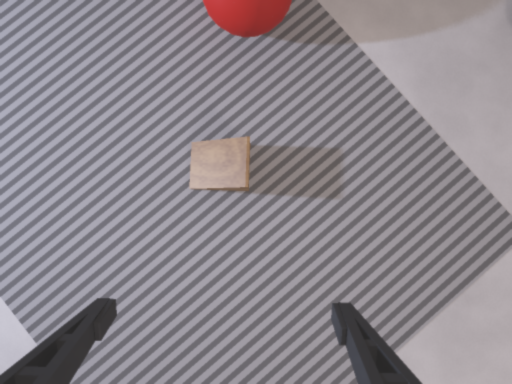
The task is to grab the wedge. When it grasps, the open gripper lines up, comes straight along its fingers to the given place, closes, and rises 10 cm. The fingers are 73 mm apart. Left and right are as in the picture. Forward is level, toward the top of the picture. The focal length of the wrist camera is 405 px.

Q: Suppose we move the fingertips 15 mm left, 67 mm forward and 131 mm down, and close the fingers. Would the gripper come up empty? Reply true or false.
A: true
